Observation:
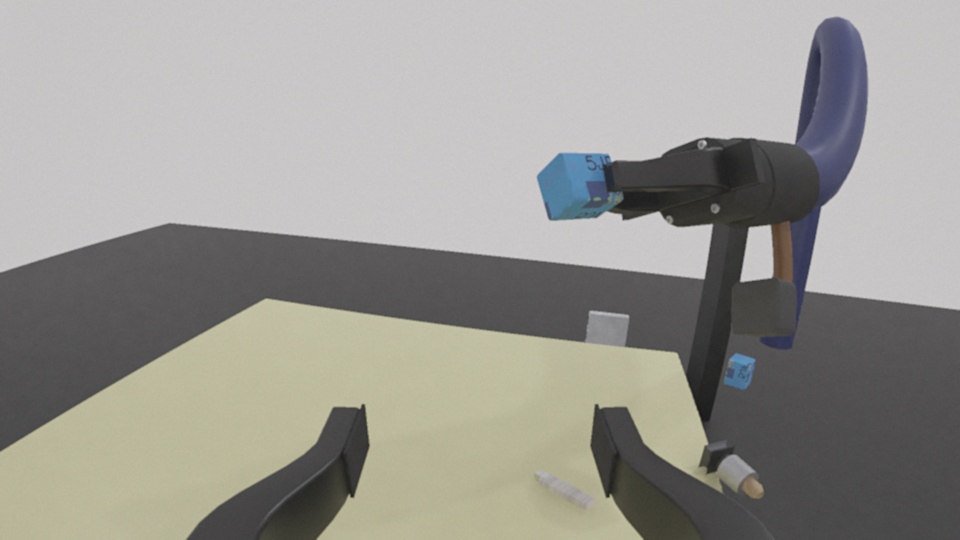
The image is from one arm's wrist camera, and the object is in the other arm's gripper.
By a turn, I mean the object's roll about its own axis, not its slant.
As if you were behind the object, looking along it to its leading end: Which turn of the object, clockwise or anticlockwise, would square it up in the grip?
anticlockwise

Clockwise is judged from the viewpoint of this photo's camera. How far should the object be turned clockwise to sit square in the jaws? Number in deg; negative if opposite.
12.0

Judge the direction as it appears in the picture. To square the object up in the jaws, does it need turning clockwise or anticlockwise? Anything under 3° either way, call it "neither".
clockwise
